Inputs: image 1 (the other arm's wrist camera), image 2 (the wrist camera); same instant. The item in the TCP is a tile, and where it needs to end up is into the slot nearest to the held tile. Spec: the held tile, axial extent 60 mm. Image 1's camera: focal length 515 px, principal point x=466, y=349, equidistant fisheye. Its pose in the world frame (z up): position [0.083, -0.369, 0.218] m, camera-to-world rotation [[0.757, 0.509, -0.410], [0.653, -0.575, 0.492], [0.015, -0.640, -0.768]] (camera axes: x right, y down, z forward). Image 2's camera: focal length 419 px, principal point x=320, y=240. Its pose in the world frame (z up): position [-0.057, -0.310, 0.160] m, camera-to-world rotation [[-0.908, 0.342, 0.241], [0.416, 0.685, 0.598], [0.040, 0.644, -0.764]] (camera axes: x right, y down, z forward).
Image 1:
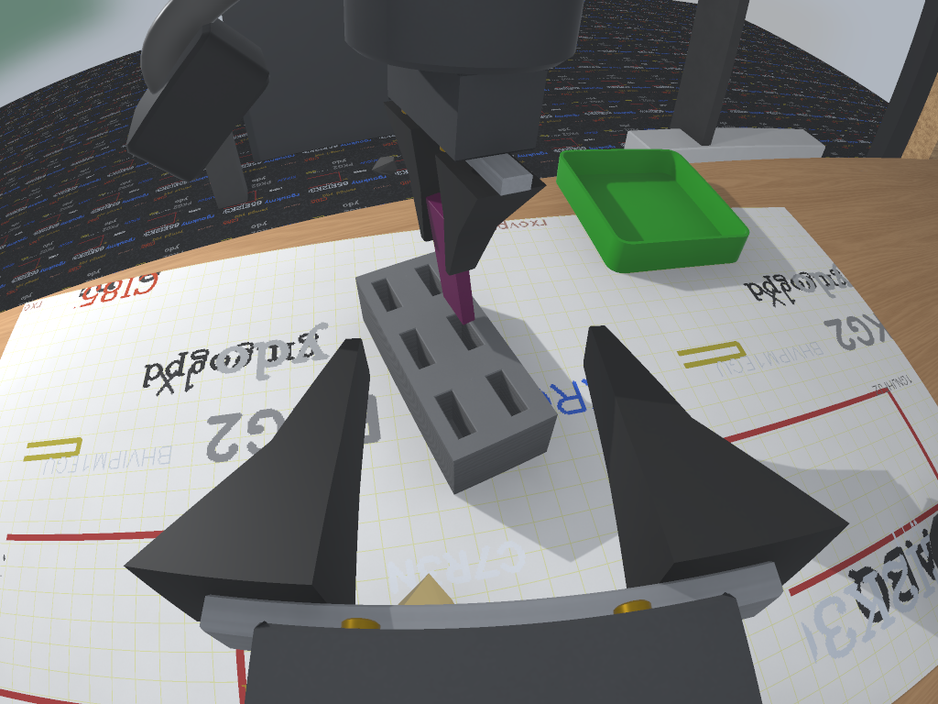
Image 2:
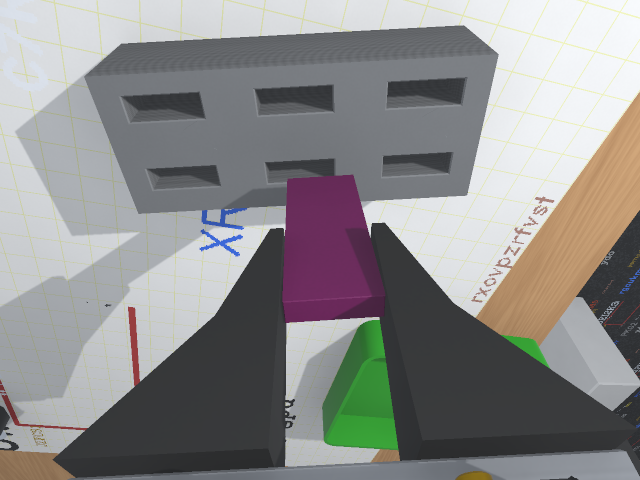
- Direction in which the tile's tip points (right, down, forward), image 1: [0.09, 0.61, 0.79]
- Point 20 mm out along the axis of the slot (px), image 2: x=300, y=205
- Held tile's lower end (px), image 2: x=320, y=184
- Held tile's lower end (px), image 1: x=458, y=308
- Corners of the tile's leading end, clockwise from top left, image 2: x=287, y=178, x=353, y=174, x=353, y=191, x=288, y=195
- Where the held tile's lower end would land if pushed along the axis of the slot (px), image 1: x=458, y=321
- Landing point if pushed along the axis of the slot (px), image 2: x=319, y=170
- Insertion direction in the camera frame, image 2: [-0.04, -0.64, 0.76]
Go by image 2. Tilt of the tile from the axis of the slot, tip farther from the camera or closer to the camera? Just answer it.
Farther
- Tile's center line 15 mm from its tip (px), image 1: x=455, y=285
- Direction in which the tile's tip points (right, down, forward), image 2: [-0.05, -0.55, 0.83]
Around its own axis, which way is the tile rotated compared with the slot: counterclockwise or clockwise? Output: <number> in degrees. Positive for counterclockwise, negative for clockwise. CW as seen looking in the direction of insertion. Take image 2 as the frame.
0
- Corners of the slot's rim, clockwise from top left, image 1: x=447, y=317, x=461, y=311, x=484, y=344, x=468, y=350
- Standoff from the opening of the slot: 0.0091 m
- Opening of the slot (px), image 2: x=300, y=171
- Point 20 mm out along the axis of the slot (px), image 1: x=465, y=300
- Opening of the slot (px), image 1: x=465, y=330
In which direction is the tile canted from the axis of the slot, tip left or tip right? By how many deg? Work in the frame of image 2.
Left, 1°
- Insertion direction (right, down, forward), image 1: [-0.01, 0.64, 0.77]
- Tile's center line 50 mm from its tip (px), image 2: x=331, y=281
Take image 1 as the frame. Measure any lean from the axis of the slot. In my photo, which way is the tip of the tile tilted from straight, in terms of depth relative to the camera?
Away from the camera
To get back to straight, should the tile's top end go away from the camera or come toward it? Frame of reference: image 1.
Away
